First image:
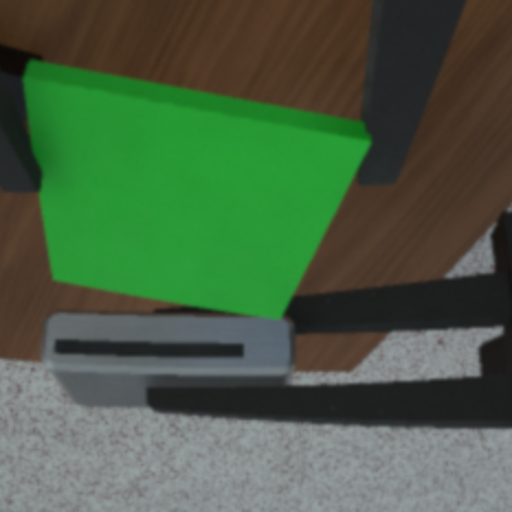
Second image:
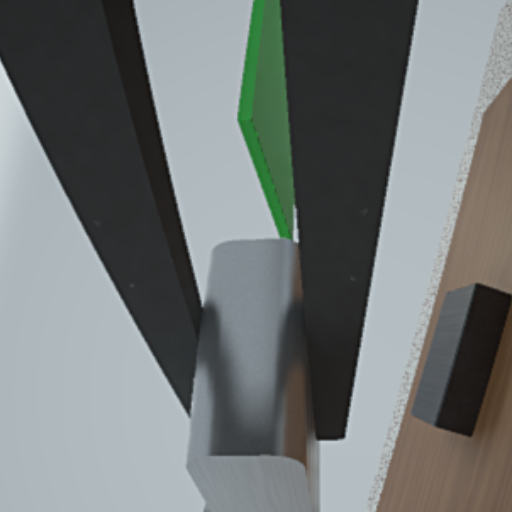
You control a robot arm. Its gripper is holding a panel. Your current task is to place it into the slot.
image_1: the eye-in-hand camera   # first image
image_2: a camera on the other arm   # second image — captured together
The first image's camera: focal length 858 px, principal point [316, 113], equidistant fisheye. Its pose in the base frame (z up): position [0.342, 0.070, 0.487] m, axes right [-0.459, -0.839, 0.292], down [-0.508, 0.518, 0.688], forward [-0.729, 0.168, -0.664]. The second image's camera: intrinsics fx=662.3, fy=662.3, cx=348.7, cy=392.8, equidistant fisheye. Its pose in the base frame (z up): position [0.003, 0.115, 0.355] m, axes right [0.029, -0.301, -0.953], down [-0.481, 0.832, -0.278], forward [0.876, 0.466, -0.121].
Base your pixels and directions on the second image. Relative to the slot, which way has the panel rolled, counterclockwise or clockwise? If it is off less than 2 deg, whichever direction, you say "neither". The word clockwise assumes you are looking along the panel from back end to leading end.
clockwise
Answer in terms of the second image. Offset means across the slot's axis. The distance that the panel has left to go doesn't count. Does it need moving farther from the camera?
Yes.
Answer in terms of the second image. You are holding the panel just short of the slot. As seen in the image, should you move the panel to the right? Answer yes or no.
Yes
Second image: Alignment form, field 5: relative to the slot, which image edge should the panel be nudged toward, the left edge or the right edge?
Right edge
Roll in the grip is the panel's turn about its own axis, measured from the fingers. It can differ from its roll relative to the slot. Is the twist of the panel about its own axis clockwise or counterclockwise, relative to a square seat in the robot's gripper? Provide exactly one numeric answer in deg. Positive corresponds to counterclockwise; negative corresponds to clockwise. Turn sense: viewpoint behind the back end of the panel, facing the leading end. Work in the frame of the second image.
-7
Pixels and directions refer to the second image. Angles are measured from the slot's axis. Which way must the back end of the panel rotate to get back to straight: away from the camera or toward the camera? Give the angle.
Away from the camera, 7°
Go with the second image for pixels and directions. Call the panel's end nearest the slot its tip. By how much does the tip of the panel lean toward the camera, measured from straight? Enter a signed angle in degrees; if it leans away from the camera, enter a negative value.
-7°
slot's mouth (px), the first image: [148, 349]
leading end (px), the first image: [167, 294]
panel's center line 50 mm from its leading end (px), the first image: [181, 202]
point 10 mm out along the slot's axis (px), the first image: [145, 339]
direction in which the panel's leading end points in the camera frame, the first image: [-0.21, 0.54, 0.81]
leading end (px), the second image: [268, 188]
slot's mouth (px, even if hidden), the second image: [265, 353]
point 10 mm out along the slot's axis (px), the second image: [267, 321]
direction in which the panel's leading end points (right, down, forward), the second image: [0.02, 0.93, -0.37]
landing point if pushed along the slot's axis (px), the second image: [256, 332]
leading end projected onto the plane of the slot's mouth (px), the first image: [179, 353]
